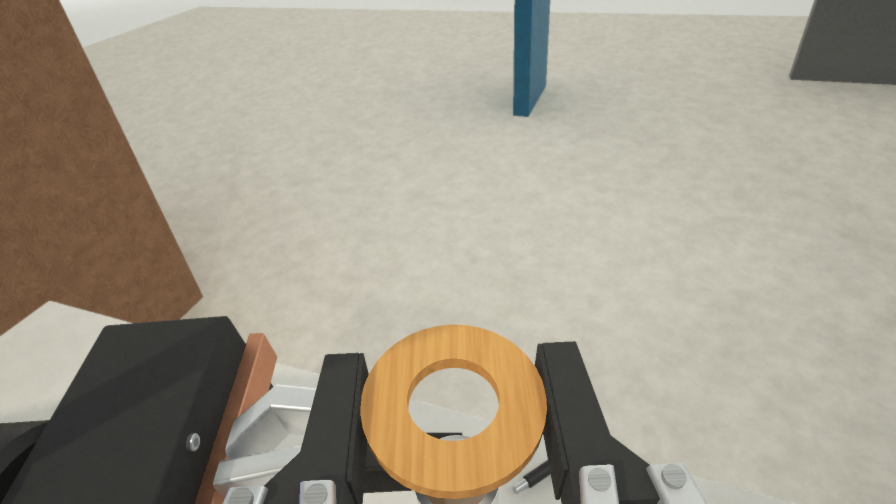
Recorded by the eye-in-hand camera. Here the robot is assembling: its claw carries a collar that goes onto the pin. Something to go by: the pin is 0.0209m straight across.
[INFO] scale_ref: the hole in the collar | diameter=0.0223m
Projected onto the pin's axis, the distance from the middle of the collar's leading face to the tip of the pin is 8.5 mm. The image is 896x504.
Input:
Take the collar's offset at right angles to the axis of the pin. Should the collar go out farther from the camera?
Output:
No
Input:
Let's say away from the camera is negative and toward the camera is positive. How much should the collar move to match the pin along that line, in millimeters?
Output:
+13 mm
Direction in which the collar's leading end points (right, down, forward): [0.03, 0.73, 0.68]
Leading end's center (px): (453, 406)
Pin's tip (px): (455, 473)
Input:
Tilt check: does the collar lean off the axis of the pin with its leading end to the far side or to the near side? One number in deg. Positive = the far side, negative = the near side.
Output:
-1.2
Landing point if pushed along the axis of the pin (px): (455, 422)
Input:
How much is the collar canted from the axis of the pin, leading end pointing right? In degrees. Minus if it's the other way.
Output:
-2.0
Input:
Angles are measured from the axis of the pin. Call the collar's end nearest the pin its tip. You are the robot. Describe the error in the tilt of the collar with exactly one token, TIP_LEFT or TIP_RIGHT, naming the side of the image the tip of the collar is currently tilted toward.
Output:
TIP_LEFT
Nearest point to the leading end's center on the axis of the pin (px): (453, 457)
